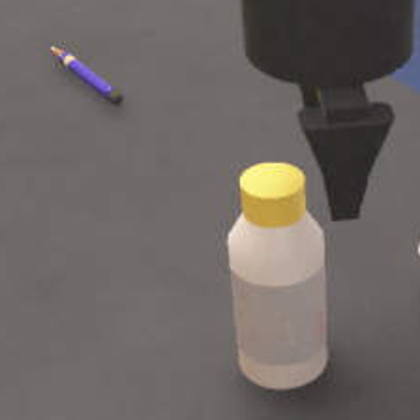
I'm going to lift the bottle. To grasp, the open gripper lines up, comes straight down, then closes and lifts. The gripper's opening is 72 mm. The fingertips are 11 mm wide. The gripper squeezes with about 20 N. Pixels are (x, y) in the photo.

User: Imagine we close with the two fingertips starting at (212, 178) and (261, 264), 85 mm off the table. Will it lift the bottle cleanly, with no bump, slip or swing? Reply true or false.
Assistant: false
